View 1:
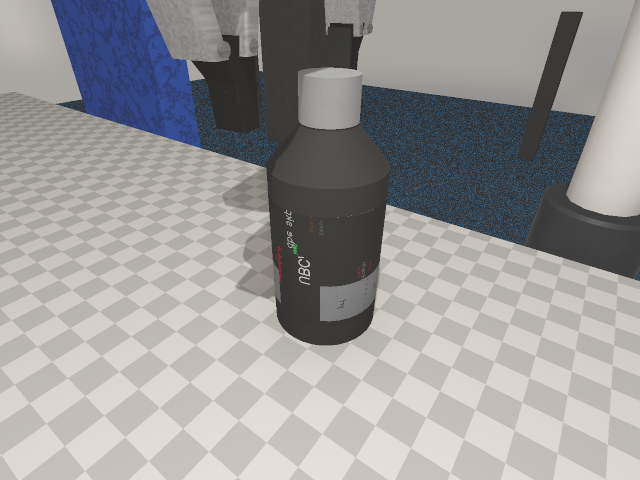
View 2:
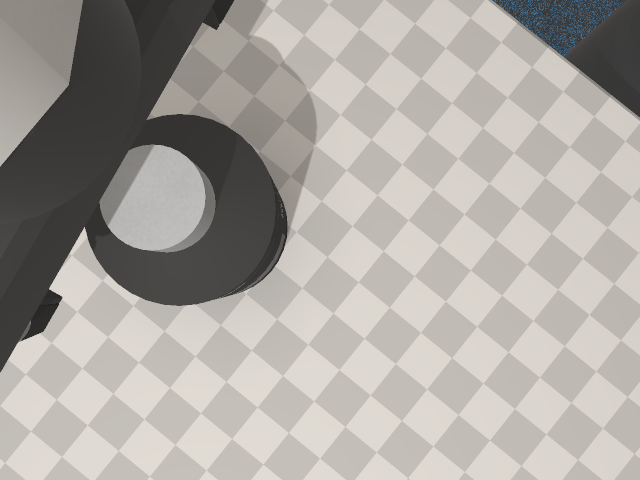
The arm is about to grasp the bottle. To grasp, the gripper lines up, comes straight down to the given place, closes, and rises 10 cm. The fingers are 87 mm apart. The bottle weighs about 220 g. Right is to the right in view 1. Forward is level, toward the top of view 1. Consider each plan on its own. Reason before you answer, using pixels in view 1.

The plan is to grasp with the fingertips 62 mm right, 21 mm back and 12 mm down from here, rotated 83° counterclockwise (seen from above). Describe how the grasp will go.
Open fingertips: (353, 124) and (543, 159)
Their height above the table: 110 mm
Way in: a finger hits the bottle at (347, 68).
Answer: A finger hits the bottle on the way in.

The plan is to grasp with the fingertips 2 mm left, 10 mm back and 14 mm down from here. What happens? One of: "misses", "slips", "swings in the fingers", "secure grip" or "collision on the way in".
Open fingertips: (242, 167) and (333, 116)
Their height above the table: 107 mm
Way in: clear.
The fingers overlap it by 30 mm from their tips.
They meet a corner or a slope.
That's too steep for friction to hold.
Answer: slips

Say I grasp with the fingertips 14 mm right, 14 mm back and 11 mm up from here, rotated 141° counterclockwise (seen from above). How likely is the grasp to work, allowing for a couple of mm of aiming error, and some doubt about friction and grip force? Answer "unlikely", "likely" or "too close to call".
Open fingertips: (231, 89) and (412, 76)
Their height above the table: 133 mm
Way in: clear.
The fingers overlap it by 4 mm from their tips.
Width at the pads: 27 mm
Once gripped, the pads press on it head-on.
Weight: about 220 g
Center of mass: (326, 231), 1 mm horizontally from the middle of where it's gripped
The pads can hold that.
Answer: likely

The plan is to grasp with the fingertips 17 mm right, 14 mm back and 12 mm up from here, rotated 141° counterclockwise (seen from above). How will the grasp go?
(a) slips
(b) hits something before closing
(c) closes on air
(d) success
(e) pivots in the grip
Open fingertips: (239, 86) and (419, 73)
Their height above the table: 134 mm
Way in: clear.
The fingers overlap it by 3 mm from their tips.
Width at the pads: 27 mm
Once gripped, the pads press on it head-on.
Weight: about 220 g
Center of mass: (326, 231), 2 mm horizontally from the middle of where it's gripped
The pads can hold that.
Answer: d
